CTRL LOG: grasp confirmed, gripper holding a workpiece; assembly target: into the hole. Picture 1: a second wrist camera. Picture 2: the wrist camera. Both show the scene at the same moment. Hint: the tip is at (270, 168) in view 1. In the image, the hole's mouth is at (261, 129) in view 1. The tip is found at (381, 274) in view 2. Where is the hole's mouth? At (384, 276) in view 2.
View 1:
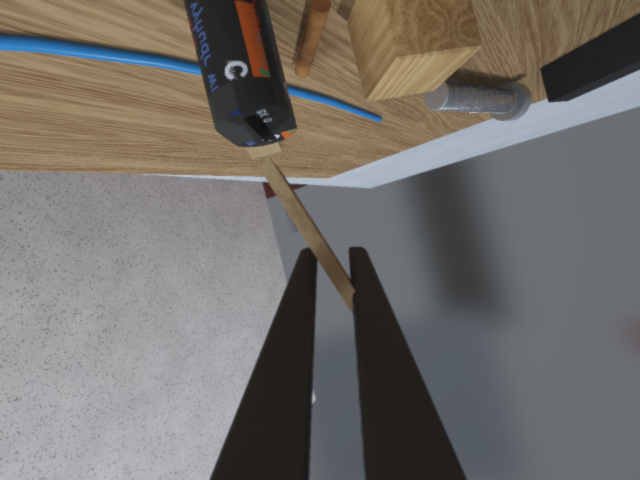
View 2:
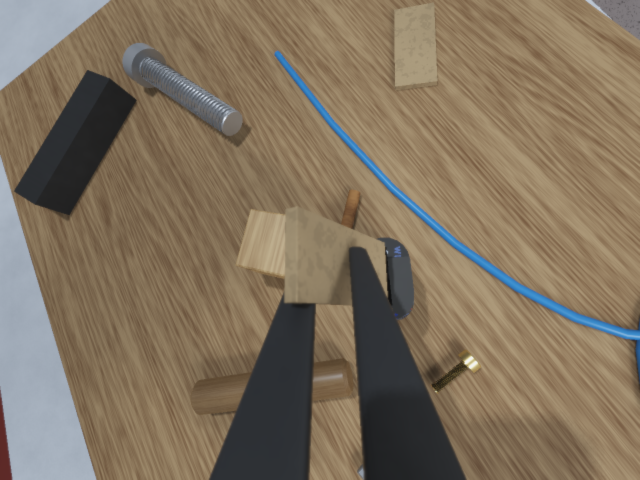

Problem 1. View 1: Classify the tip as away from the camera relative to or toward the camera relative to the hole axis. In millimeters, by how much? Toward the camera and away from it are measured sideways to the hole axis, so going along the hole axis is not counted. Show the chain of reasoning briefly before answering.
Tip at (270, 168), hole at (261, 129)
Gap along the axis ≈ 14.3 mm
Pushed straight in, it lands at (261, 128)
Its miss has a component of 1.0 px toward the camera
Scale that way ≈ 1.01 px/mm
Offset = 1.0 / 1.01 = 1.0 mm
Answer: toward, 1.0 mm

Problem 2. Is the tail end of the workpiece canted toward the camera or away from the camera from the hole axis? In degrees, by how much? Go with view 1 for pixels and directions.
toward, 4°

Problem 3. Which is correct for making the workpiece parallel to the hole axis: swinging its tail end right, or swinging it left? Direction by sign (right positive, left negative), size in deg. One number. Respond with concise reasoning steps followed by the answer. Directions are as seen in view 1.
Tip at (270, 168)
50 mm back along its center line: (349, 291)
If it were straight, that would be at (305, 309)
The difference has a component of 46.4 px right
At about 2.91 px/mm, that's 46.4 / 2.91 = 15.9 mm
Its tail end leans asin(15.9 / 50) = 19° that way, so its tip points left
Answer: -19
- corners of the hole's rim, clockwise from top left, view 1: (242, 118), (257, 114), (277, 138), (265, 141)
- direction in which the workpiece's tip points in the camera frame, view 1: [-0.54, -0.84, 0.03]
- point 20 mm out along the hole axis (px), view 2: (380, 270)
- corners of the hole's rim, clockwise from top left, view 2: (376, 248), (386, 247), (392, 305), (381, 306)
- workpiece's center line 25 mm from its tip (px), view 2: (354, 268)
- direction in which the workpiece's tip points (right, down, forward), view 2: [0.55, 0.17, 0.81]
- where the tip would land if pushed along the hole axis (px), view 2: (384, 278)
